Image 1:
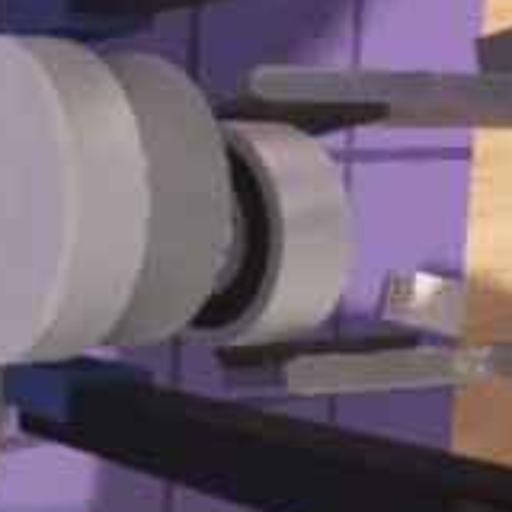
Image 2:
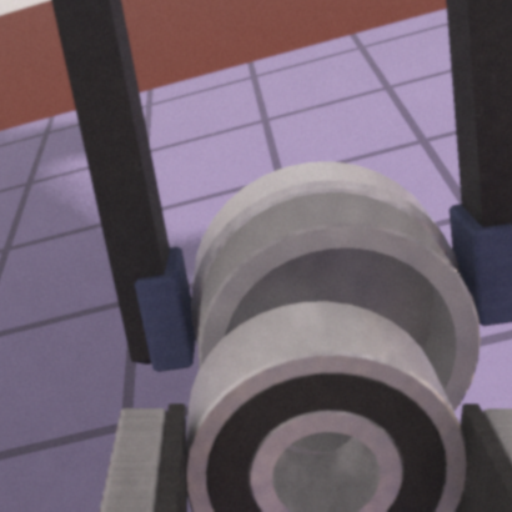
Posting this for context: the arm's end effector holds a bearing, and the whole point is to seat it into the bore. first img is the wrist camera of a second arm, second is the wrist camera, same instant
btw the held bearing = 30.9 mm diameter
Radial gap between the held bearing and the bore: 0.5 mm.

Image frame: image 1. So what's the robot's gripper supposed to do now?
Move the bearing 4.8 mm toward the top of the picture and 0.7 mm nearer to the camera. Then slide it straight in.
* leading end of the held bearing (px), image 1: x=201, y=233
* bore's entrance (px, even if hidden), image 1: x=132, y=198
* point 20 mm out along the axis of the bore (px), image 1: x=252, y=197
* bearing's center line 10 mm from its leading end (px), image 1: x=260, y=232
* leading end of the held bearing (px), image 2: x=314, y=414
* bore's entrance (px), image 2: x=339, y=355
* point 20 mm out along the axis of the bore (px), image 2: x=364, y=447
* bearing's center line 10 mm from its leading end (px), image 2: x=324, y=467
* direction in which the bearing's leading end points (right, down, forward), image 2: [0.00, -0.34, 0.94]
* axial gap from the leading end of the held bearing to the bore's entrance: 11.8 mm
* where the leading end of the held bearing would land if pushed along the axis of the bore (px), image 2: x=304, y=364
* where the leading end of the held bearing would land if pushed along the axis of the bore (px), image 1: x=130, y=235
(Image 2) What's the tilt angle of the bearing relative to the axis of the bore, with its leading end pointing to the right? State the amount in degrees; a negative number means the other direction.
0
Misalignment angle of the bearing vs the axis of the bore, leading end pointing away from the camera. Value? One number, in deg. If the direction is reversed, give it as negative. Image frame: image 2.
0
